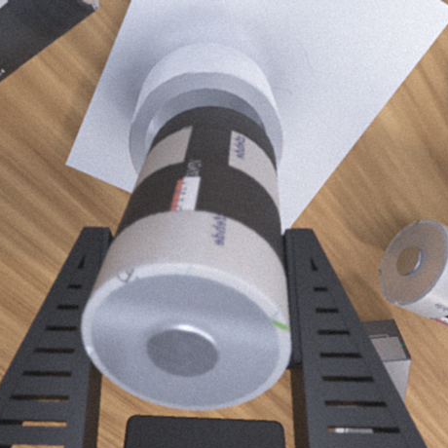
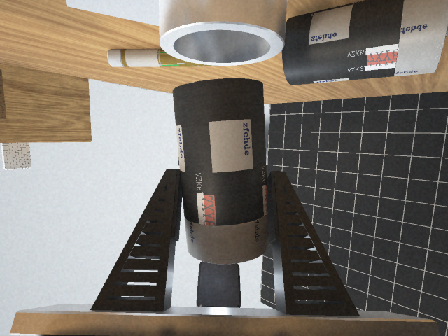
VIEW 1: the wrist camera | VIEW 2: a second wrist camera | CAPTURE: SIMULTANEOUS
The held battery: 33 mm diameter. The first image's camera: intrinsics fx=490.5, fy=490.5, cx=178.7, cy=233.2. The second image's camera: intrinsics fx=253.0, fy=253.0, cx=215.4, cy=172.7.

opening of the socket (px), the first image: (206, 148)
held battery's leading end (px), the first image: (211, 167)
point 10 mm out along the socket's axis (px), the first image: (206, 164)
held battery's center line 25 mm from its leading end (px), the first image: (202, 220)
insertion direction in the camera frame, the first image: [0.03, -0.58, 0.81]
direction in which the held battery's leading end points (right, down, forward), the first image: [0.12, -0.57, 0.81]
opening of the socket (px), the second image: (221, 49)
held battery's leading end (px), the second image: (217, 87)
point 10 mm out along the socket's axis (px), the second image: (221, 78)
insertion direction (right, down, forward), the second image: [0.02, -0.99, -0.15]
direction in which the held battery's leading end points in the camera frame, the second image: [-0.07, -0.99, -0.15]
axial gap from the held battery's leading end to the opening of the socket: 13 mm
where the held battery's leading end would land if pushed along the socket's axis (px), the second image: (218, 50)
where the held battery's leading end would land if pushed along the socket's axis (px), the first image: (210, 145)

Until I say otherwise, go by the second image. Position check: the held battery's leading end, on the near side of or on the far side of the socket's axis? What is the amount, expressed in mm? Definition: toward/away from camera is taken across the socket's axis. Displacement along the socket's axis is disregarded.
1 mm to the far side

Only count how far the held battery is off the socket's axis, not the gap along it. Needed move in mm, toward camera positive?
1 mm

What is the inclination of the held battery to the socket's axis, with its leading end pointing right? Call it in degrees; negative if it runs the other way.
-5.2

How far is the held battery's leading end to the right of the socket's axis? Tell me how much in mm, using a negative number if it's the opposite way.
-1

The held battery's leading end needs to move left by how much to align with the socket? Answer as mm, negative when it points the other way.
-1
